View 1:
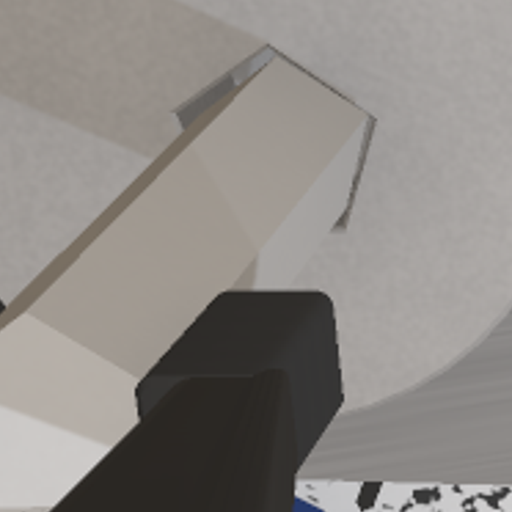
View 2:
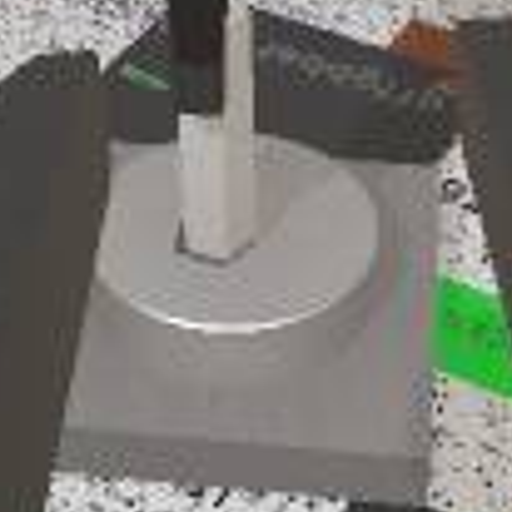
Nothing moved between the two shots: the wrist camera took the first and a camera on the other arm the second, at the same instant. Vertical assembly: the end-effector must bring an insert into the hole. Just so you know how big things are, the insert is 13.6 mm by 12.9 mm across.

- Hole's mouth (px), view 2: (213, 236)
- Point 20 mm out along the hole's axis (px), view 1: (195, 230)
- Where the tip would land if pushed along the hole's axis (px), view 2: (219, 242)
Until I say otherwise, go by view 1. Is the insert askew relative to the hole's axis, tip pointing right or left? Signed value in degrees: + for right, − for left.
0
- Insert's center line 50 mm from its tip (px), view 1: (55, 407)
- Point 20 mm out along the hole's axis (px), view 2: (212, 154)
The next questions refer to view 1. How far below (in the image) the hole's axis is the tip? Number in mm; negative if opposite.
-1.2
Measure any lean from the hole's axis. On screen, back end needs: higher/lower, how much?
Higher, 2°
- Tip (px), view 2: (218, 235)
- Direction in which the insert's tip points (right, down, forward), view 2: [0.01, 0.82, 0.57]
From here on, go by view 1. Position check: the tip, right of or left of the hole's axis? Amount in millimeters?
Right, 1.6 mm
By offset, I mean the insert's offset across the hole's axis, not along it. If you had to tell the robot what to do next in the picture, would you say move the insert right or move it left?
I'd say move it left.
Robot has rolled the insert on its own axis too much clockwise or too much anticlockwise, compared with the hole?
anticlockwise
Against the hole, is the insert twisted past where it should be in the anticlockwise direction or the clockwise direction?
anticlockwise
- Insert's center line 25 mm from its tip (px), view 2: (214, 131)
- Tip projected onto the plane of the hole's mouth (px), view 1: (293, 134)
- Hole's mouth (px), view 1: (275, 148)
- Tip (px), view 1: (286, 140)
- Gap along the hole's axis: 1.8 mm
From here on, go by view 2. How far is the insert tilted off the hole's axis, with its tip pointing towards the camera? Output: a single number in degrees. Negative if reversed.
0
